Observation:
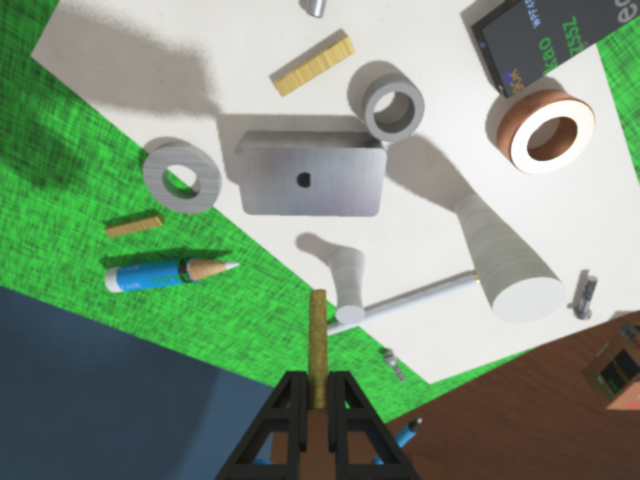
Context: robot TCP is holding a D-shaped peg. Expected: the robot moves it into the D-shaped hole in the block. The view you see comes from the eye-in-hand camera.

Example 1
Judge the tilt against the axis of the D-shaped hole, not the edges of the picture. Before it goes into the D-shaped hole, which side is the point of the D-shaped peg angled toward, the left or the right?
It's angled toward the left.
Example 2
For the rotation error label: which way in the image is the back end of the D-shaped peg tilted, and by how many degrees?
Right, 2°
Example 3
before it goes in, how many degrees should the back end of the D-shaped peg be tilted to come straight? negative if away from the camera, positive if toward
+10°
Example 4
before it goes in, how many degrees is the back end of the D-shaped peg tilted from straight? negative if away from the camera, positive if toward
-10°
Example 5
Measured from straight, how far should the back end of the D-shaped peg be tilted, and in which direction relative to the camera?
10°, toward the camera
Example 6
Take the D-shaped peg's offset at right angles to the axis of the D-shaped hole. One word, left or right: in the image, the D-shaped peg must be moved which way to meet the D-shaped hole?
left
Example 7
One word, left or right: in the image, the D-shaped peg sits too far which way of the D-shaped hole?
right
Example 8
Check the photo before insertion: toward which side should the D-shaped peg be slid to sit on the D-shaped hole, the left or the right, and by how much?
The left, 10 mm
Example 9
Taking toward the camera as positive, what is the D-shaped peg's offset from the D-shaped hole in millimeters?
-9 mm
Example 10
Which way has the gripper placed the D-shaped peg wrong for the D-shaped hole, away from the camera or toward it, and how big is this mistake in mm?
Away from the camera, 9 mm.
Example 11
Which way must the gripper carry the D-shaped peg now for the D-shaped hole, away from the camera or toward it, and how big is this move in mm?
Toward the camera, 9 mm.
